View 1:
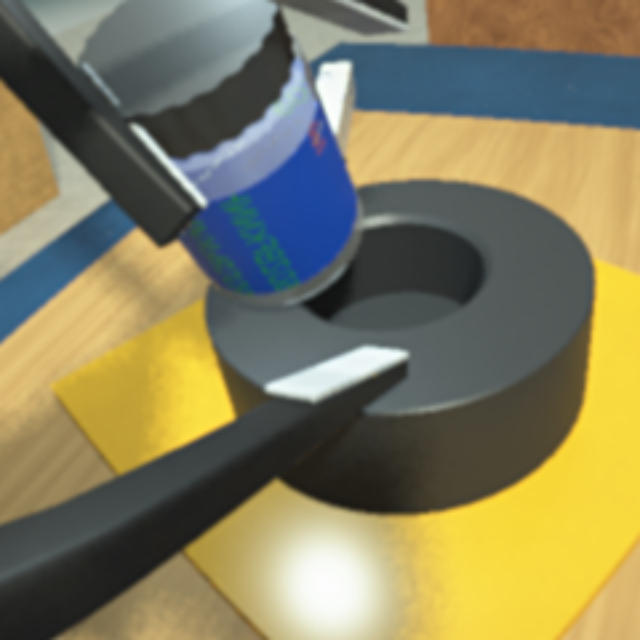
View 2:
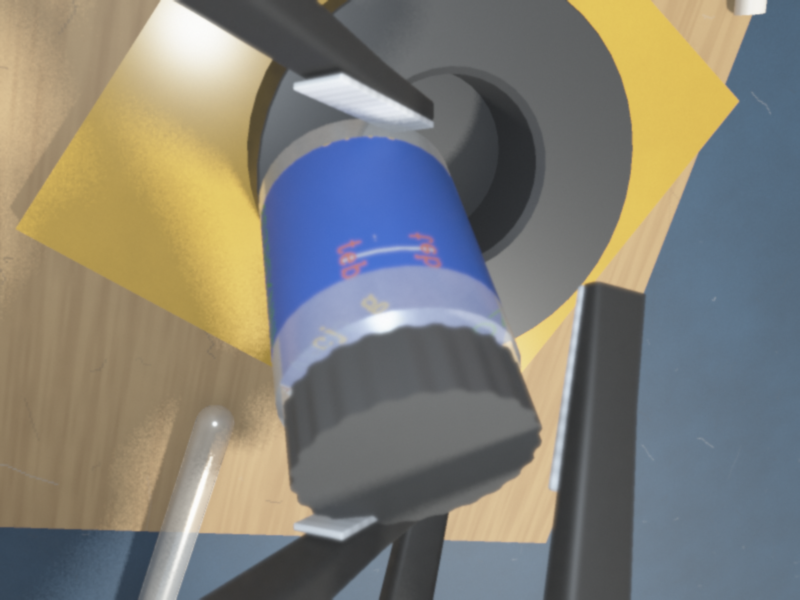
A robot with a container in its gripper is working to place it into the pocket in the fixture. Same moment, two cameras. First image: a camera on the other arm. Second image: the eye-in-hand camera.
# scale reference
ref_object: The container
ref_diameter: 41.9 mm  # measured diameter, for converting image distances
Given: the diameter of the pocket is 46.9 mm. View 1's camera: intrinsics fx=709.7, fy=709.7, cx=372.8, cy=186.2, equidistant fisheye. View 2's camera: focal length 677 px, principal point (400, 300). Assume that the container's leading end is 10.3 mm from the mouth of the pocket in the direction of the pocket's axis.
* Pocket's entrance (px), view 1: (389, 266)
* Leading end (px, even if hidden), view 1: (281, 234)
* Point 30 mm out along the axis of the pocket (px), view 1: (377, 156)
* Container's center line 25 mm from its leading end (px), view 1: (247, 173)
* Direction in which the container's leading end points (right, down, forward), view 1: [0.20, 0.59, 0.78]
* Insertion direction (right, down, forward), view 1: [0.11, 0.88, 0.46]
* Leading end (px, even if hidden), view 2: (355, 196)
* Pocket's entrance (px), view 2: (450, 176)
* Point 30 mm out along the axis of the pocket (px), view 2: (500, 205)
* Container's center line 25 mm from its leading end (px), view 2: (374, 277)
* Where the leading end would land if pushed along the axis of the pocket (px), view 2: (346, 186)
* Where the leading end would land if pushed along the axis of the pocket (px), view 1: (288, 269)
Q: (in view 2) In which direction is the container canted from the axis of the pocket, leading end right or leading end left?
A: Right
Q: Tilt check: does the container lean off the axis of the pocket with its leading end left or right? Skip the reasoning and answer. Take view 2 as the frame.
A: Right
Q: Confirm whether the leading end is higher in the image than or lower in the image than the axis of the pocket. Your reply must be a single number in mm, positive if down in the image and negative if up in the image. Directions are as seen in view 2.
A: 1.1
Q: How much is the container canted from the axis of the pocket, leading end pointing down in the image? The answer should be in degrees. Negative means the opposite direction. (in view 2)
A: -25
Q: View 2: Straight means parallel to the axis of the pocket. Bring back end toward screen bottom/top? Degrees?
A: Toward screen top, 25°
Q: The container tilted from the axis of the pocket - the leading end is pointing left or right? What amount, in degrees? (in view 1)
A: 9 deg right
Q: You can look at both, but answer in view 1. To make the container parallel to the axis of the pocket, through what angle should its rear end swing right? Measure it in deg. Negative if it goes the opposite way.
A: 9
